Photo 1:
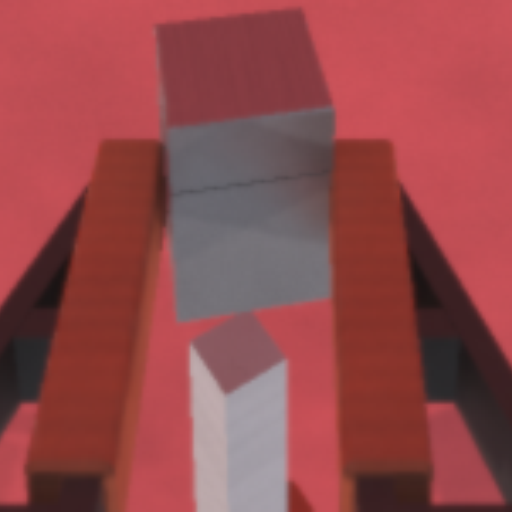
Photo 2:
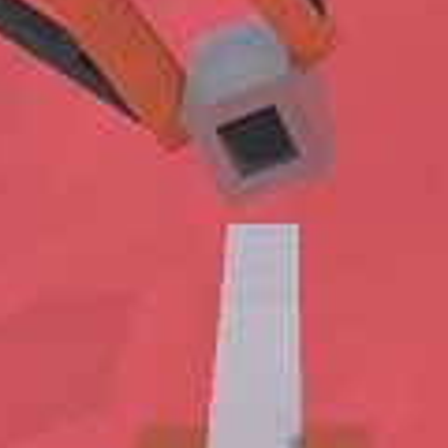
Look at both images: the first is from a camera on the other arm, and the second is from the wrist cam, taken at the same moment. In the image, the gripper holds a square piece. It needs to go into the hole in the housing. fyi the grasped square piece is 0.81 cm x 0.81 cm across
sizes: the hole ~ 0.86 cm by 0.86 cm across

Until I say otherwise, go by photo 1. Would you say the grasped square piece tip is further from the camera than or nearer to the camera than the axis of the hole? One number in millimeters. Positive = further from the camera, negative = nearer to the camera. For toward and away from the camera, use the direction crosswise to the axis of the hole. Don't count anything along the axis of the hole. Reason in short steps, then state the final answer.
Photo 1: tip at (237, 349), hole at (242, 247)
Photo 2: tip at (264, 253), hole at (257, 142)
Let g be the gap along the axis, d the offset away from photo 1's camera, and s the offset to the right in photo 1
s ≈ -0.7 mm
In photo 1 it looks 10.6 mm out along the axis: 0.67 g - 0.74 d = 10.6
In photo 2 it looks 12.8 mm out along the axis: 0.49 g + 0.72 d - 0.49 s = 12.8
Solving: g = 19.9 mm, d = 3.7 mm
=> 3.7
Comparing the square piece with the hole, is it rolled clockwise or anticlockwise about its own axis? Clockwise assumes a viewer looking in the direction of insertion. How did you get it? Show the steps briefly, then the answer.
Across its tip, its midline runs from (206, 368) to (267, 332)
Matched to the hole, that would run from (202, 356) to (272, 344)
So it's rolled about 23° clockwise
=> Clockwise
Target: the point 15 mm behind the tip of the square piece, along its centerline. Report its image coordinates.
(239, 439)
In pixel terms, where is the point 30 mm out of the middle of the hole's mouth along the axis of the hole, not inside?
(245, 440)
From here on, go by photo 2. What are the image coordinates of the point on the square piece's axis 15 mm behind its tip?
(260, 335)
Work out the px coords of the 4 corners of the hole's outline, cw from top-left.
(213, 127), (274, 104), (300, 157), (240, 180)
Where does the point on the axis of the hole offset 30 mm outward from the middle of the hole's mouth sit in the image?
(250, 280)
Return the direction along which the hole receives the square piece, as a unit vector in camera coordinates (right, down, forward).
[-0.02, -0.35, 0.94]
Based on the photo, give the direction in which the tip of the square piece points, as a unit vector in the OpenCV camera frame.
[-0.01, -0.34, 0.94]
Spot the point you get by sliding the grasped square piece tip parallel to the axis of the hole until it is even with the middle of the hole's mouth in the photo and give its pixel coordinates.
(267, 165)
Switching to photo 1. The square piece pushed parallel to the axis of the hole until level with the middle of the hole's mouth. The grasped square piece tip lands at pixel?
(235, 219)
